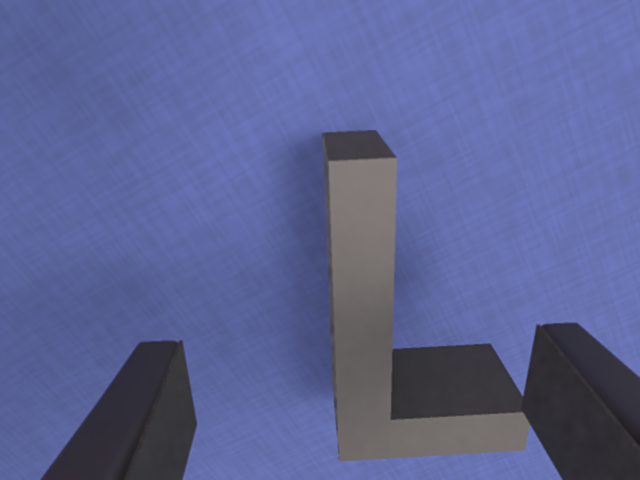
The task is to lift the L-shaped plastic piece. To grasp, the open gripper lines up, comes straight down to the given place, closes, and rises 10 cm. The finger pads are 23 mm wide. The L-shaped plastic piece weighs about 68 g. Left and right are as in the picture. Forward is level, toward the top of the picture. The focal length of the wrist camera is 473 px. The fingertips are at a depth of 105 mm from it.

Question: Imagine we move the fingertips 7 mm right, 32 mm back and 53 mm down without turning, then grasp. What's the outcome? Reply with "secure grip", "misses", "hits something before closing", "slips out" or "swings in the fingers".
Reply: hits something before closing

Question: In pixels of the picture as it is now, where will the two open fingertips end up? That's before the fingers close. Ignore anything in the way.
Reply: (253, 351) and (466, 341)

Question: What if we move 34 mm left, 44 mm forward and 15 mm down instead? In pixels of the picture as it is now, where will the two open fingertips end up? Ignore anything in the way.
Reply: (16, 174) and (374, 161)

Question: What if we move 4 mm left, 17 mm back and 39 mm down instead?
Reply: (209, 344) and (450, 333)

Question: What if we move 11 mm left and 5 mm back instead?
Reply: (143, 402) and (476, 386)
